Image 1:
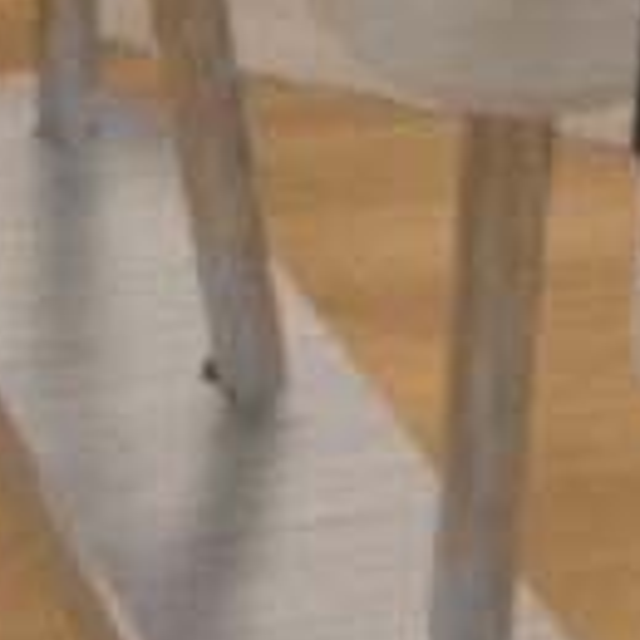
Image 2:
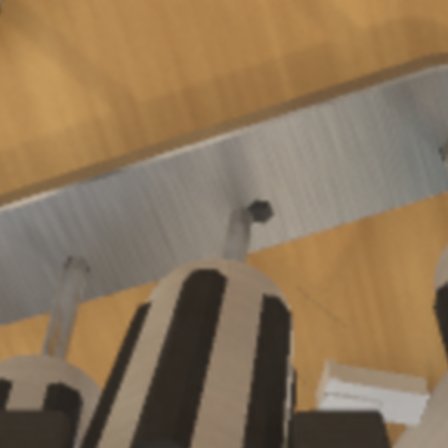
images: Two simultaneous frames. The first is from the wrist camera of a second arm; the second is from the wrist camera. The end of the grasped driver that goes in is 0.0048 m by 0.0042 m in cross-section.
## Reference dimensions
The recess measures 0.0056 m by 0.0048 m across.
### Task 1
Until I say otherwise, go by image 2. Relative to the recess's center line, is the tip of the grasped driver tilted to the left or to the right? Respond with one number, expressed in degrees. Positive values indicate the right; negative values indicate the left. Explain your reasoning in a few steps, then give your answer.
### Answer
Tip at (242, 218)
50 mm back along its center line: (218, 327)
If it were straight, that would be at (243, 376)
The difference has a component of 23.1 px to the left
At about 6.74 px/mm, that's 23.1 / 6.74 = 3.4 mm
Its back end leans asin(3.4 / 50) = 4° that way, so its tip points to the right
=> 4
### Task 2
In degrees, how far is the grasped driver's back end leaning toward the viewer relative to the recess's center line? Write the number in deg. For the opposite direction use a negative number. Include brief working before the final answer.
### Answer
If it were straight, the grasped driver would be seen about 29° from end-on
It's seen about 19° from end-on
Its back end leans 29 - 19 = 10° toward the viewer, so its tip points away from the viewer
=> 10
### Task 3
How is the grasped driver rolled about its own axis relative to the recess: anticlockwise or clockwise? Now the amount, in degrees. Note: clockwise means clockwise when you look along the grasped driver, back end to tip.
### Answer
Hard to tell from this view: somewhere between 29 degrees clockwise and 0 degrees. A closer look or another angle would help.
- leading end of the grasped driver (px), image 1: (255, 392)
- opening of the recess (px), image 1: (237, 371)
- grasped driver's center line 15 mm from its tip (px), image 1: (223, 206)
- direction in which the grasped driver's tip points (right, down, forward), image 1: [0.22, 0.82, 0.53]
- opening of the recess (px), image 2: (260, 211)
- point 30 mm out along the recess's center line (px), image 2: (263, 296)
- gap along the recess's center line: 0.5 mm
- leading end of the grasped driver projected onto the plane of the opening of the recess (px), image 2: (242, 216)
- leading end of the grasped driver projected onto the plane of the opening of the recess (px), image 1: (255, 398)
